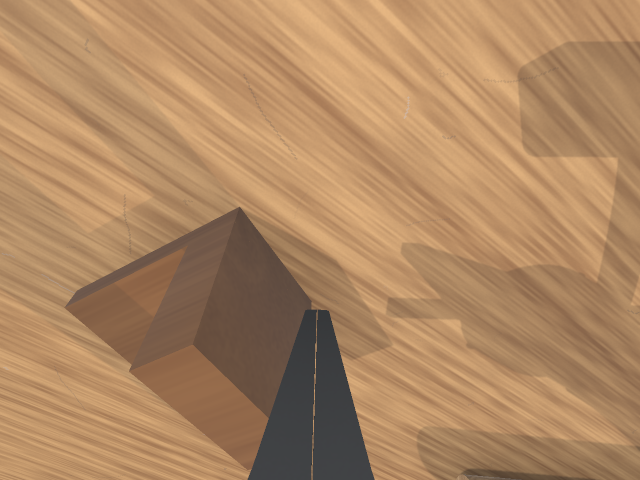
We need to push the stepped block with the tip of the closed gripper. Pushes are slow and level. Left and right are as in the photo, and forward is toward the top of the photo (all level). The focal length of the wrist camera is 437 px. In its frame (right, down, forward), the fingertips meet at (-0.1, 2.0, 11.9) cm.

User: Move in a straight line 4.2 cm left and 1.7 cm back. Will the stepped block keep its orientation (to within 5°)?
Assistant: No.

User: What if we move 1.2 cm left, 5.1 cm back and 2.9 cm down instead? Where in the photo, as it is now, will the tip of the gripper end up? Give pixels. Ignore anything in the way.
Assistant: (289, 359)

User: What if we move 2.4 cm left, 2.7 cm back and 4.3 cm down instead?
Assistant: (258, 288)
